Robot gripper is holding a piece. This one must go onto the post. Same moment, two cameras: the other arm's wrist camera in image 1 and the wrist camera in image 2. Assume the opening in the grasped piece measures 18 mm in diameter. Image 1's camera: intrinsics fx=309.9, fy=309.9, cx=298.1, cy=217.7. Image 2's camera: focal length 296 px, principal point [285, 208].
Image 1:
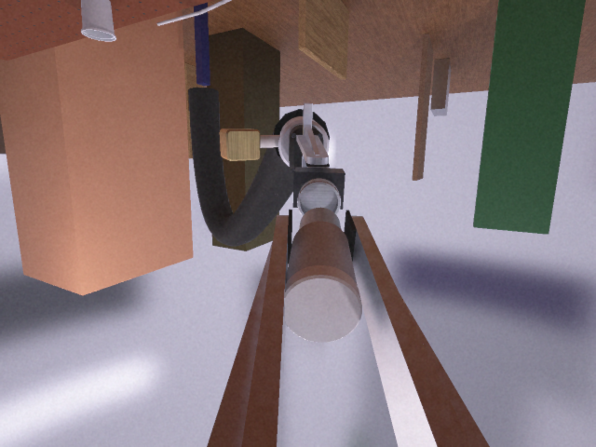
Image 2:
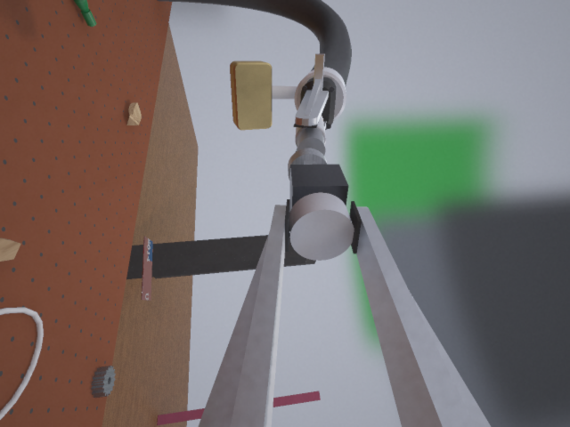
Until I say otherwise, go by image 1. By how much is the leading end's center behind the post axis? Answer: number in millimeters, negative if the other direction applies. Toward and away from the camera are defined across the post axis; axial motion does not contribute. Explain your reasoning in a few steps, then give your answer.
Image 1: leading end at [319, 202], post at [319, 226]
Image 2: leading end at [307, 166], post at [311, 151]
Let g be the gap along the axis, d the offset away from image 1's camera, and s the offset to the right in image 1
s ≈ -0.3 mm
In image 1 it looks 11.2 mm out along the axis: 0.39 g - 0.92 d = 11.2
In image 2 it looks 7.8 mm out along the axis: 0.38 g + 0.15 d + 0.91 s = 7.8
Solving: g = 22.3 mm, d = -2.7 mm
Final answer: -2.7
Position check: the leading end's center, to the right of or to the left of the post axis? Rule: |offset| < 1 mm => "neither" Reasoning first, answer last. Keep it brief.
Leading end at [319, 202], post at [319, 226]
Gap along the axis ≈ 22.5 mm
Pushed straight on, it lands at [319, 220]
Its miss has a component of 0.7 px to the left
Scale that way ≈ 2.45 px/mm
Offset = 0.7 / 2.45 = 0.3 mm
Final answer: neither
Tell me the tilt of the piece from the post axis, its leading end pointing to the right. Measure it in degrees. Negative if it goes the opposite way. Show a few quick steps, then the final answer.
Leading end at [319, 202]
50 mm back along its center line: [318, 183]
If it were straight, that would be at [318, 177]
The difference has a component of 0.5 px to the left
At about 1.6 px/mm, that's 0.5 / 1.6 = 0.3 mm
Its rear end leans asin(0.3 / 50) = 0° that way
Final answer: 0
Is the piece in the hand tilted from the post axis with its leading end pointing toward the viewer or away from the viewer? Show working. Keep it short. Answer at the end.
Leading end at [319, 202]
50 mm back along its center line: [318, 183]
If it were straight, that would be at [318, 177]
The difference has a component of 6.1 px away from the viewer
At about 1.56 px/mm, that's 6.1 / 1.56 = 3.9 mm
Its rear end leans asin(3.9 / 50) = 4° that way, so its leading end points toward the viewer
Final answer: toward
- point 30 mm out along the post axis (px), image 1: [319, 203]
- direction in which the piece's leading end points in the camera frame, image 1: [-0.06, 0.29, -0.96]
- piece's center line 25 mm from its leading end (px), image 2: [312, 189]
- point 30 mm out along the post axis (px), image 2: [312, 173]
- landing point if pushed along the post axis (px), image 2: [306, 150]
